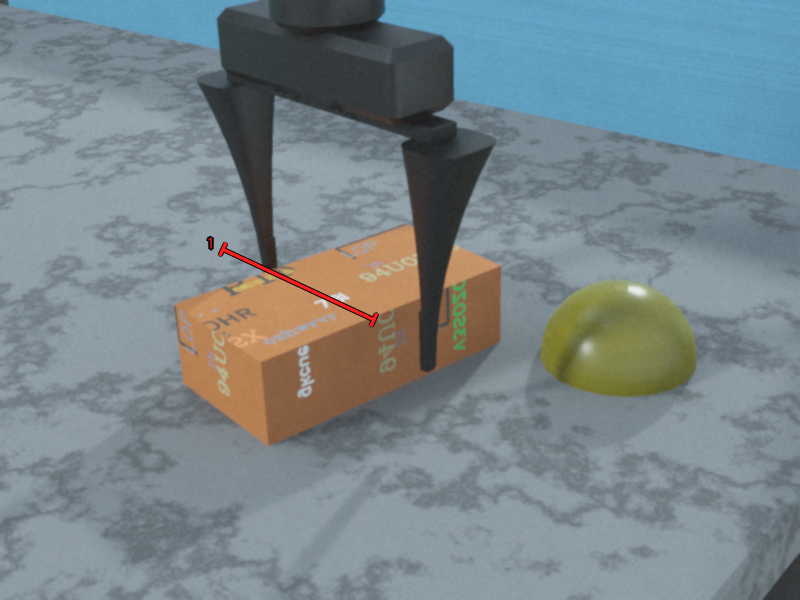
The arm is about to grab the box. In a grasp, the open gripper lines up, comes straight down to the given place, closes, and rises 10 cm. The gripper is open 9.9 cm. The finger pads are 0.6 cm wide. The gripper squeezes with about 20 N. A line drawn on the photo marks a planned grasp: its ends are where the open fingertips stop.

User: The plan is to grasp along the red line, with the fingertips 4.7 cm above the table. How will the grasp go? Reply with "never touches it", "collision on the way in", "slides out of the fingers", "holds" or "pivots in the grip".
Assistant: never touches it

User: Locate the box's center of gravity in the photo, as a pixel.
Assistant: (343, 323)
